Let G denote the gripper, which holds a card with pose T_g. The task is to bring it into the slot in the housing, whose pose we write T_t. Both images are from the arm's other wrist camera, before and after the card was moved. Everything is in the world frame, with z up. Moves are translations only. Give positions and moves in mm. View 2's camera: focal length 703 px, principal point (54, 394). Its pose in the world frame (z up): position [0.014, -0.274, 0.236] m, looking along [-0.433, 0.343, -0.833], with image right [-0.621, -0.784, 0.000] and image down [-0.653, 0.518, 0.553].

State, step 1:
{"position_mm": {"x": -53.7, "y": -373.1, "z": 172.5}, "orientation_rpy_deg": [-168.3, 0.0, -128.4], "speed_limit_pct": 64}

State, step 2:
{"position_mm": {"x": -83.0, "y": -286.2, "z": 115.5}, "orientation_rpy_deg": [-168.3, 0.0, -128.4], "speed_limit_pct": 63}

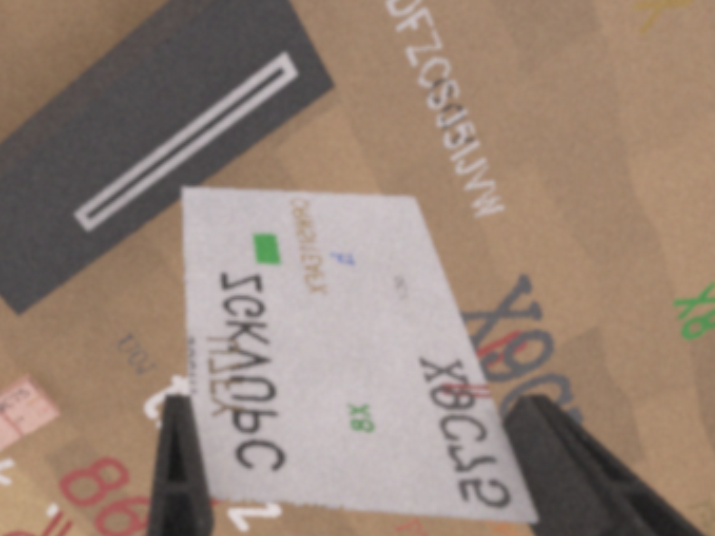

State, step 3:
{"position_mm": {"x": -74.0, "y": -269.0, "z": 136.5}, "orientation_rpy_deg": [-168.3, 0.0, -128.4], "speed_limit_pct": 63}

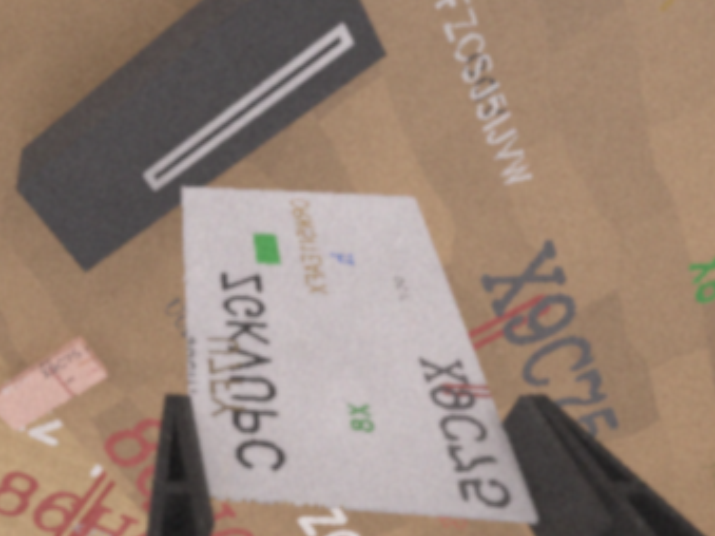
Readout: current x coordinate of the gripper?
-74.0

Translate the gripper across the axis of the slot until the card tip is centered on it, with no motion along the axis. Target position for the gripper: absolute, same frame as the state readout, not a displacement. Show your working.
Now at {"x": -74.0, "y": -269.0, "z": 136.5}
Move by {"x": 15.4, "y": -1.1, "z": 0.0}
x: -74.0 + 15.4 = -58.6
y: -269.0 - 1.1 = -270.1
z: 136.5 + 0.0 = 136.5
So: {"x": -58.6, "y": -270.1, "z": 136.5}

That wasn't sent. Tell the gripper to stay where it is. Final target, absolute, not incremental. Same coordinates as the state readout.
{"x": -74.0, "y": -269.0, "z": 136.5}
